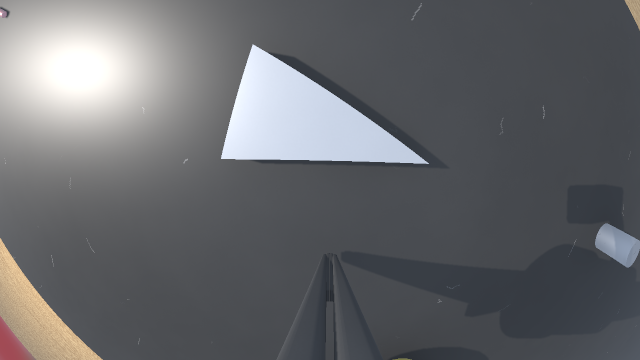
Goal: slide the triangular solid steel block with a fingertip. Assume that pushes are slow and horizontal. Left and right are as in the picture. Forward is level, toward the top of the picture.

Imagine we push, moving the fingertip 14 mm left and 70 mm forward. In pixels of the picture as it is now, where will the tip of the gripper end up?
[300, 121]

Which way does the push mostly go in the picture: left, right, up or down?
up

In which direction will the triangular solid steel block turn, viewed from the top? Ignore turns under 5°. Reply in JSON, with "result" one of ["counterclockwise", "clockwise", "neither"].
{"result": "neither"}

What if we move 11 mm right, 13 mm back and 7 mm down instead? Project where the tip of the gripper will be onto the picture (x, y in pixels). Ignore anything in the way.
[348, 271]

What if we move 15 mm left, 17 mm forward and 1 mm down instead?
[299, 227]

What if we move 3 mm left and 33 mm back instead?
[324, 306]
